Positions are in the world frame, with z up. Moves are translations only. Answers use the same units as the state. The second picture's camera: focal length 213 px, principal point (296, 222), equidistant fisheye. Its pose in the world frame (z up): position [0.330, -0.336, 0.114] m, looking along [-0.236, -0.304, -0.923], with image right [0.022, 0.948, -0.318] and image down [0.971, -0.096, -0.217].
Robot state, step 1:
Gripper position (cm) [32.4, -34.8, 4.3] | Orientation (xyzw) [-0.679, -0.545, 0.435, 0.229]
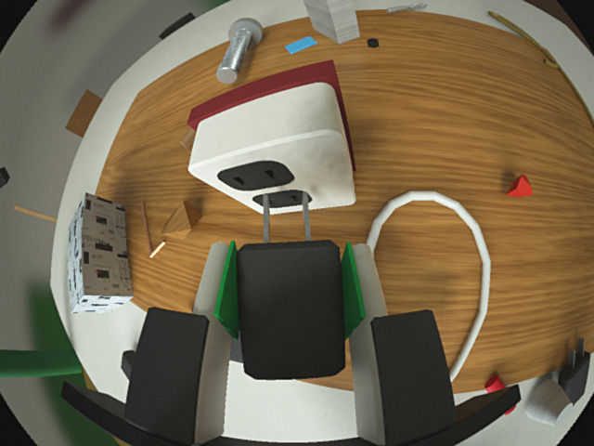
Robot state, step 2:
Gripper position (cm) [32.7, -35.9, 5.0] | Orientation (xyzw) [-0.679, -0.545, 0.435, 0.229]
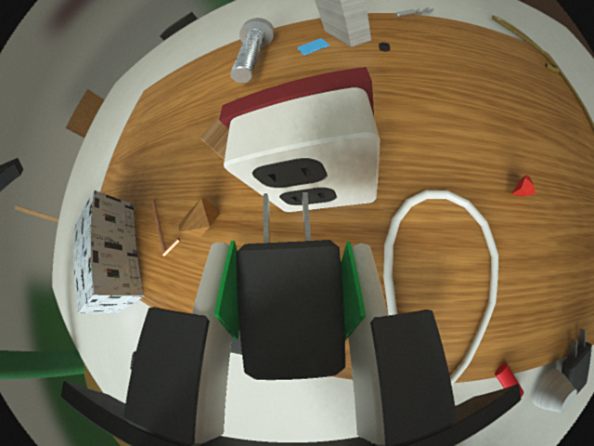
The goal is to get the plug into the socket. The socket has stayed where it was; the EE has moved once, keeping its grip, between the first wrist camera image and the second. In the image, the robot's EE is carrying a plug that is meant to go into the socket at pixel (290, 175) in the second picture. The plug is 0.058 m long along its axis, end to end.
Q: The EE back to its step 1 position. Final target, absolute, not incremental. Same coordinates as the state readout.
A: [32.4, -34.8, 4.3]
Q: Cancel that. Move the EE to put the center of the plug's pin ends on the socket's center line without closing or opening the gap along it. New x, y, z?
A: [32.7, -35.9, 4.5]
